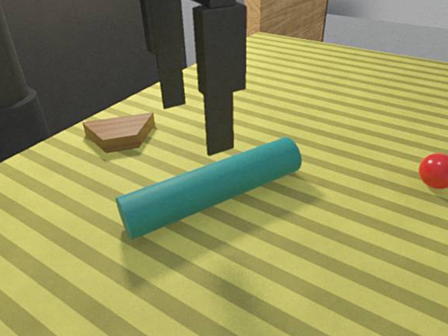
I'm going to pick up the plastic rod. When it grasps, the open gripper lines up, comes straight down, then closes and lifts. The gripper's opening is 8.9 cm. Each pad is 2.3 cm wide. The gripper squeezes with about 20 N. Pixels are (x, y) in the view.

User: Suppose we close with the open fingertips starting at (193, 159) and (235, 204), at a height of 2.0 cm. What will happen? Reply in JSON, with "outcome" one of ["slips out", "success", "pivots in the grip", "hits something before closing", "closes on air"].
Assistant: {"outcome": "success"}
